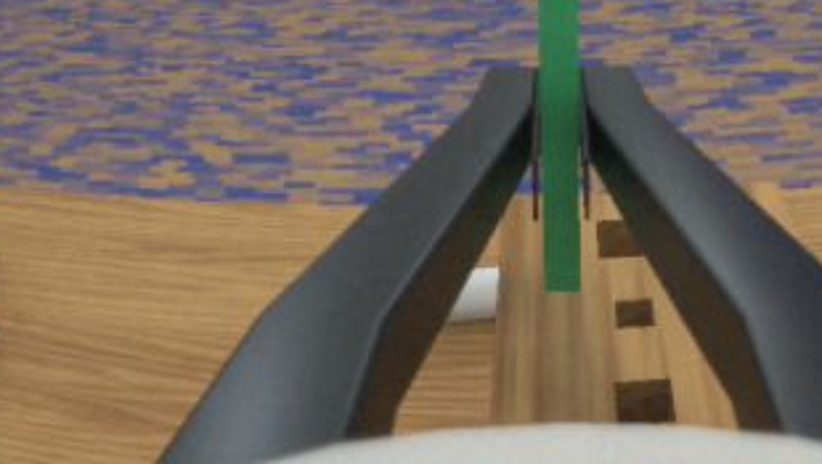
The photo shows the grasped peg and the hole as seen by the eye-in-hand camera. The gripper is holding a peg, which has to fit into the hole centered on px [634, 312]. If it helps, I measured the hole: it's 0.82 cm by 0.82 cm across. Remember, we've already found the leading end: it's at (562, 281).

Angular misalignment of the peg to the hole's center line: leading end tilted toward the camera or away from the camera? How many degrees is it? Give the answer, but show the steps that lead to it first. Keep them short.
Leading end at (562, 281)
50 mm back along its center line: (558, 54)
If it were straight, that would be at (548, 77)
The difference has a component of 27.4 px away from the camera
At about 2.78 px/mm, that's 27.4 / 2.78 = 9.9 mm
Its tail end leans asin(9.9 / 50) = 11° that way, so its leading end points toward the camera
Final answer: Toward, 11°
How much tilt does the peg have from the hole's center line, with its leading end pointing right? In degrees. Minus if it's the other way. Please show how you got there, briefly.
Leading end at (562, 281)
50 mm back along its center line: (558, 54)
If it were straight, that would be at (548, 77)
The difference has a component of 8.8 px right
At about 5.52 px/mm, that's 8.8 / 5.52 = 1.6 mm
Its tail end leans asin(1.6 / 50) = 2° that way, so its leading end points left
Final answer: -2
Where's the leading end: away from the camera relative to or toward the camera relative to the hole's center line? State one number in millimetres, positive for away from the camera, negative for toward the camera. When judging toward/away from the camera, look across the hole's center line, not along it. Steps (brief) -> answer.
Leading end at (562, 281), hole at (634, 312)
Gap along the axis ≈ 13.1 mm
Pushed straight in, it lands at (565, 324)
Its miss has a component of 8.7 px toward the camera
Scale that way ≈ 3.27 px/mm
Offset = 8.7 / 3.27 = 2.7 mm
Final answer: -2.7
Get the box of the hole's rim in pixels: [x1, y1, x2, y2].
[614, 298, 655, 327]
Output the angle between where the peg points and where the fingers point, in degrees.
90°
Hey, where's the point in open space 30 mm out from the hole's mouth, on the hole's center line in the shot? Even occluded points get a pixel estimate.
(634, 209)
